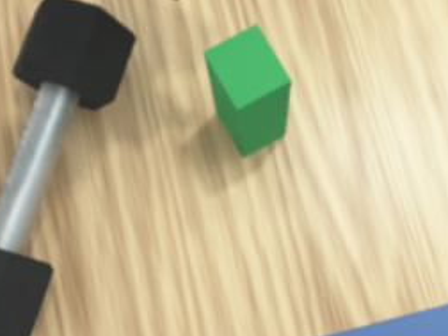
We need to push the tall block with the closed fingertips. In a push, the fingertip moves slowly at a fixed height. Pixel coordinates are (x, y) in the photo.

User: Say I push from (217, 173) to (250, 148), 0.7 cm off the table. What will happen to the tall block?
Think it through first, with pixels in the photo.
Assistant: In the photo, it goes mostly right.
The center of mass is at (249, 98). Projected to the push's height, it's at (250, 120).
The push's line passes below the center of mass.
Pushing right, below the center of mass, turns it counterclockwise.
Answer: It slides, and turns counterclockwise by about 25° (seen from above).
